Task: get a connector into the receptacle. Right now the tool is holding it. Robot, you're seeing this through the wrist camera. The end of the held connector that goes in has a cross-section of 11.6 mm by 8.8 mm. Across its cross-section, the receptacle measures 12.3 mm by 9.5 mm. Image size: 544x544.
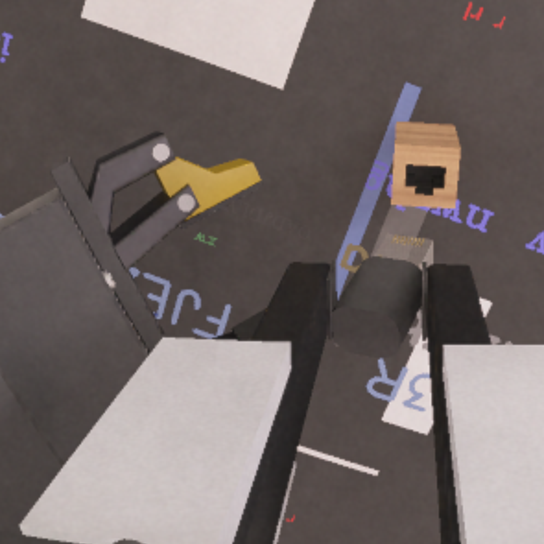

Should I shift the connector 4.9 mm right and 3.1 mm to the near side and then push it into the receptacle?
No. Tilt the connector's back end 17 degrees right and 9 degrees to the near side, pivoting on its tip. Twist it 3 degrees clockwise, as seen from its back end. Then make that move, and guide it straight in.
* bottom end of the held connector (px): [410, 247]
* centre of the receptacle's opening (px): [425, 176]
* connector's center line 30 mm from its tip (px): [372, 317]
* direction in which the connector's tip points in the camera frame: [0.29, -0.44, 0.85]
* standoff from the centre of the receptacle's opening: 49.6 mm
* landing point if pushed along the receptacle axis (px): [410, 187]
